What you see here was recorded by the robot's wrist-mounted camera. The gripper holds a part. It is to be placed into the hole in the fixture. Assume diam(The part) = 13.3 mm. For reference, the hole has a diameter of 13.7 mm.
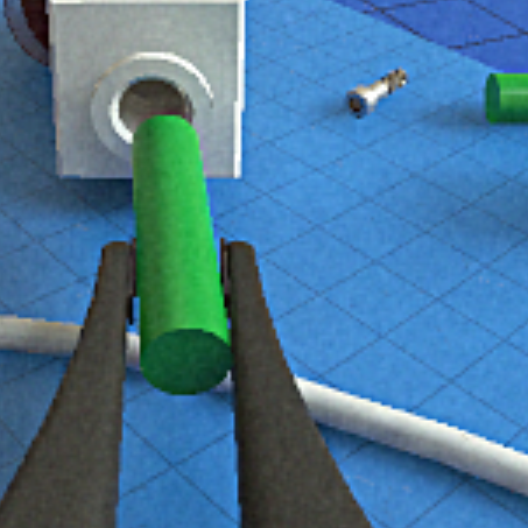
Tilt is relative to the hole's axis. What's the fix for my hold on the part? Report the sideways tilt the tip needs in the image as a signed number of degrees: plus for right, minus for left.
3°
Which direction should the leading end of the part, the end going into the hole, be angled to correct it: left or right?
right
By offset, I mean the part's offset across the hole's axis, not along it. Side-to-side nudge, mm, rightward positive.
-2.8 mm
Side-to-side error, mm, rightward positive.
2.8 mm
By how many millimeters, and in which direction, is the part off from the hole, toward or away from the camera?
4.8 mm away from the camera
